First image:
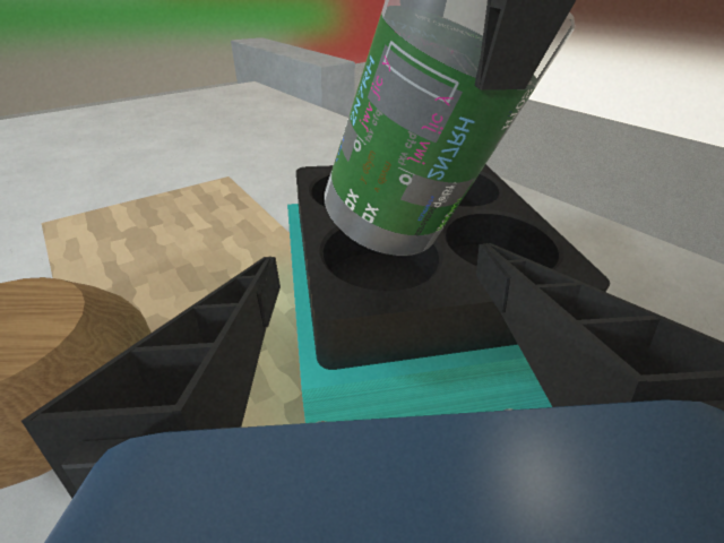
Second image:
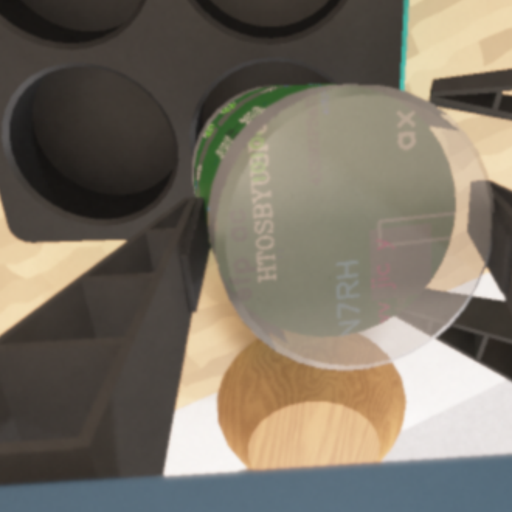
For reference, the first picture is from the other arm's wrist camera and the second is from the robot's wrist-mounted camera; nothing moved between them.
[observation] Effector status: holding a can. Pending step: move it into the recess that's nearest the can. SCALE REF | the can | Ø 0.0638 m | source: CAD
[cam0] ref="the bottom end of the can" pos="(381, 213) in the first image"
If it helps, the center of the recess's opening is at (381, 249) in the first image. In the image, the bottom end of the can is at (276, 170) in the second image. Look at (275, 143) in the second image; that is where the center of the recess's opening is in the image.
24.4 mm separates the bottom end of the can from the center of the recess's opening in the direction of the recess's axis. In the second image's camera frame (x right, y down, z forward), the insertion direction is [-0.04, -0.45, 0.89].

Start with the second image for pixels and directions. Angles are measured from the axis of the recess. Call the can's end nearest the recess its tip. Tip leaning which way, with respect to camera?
Away from the camera.

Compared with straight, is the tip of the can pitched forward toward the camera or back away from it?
The tip is pitched back away from the camera.

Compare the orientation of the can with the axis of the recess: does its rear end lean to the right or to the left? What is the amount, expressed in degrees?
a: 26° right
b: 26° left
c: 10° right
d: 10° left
c

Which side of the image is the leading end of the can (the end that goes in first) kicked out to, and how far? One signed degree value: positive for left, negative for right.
10°
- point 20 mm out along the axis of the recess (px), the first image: (383, 219)
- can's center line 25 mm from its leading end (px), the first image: (399, 175)
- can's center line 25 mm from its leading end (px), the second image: (289, 180)
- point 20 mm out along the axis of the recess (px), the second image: (275, 161)
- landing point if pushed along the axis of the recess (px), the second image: (277, 148)
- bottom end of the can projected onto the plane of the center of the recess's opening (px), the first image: (378, 250)
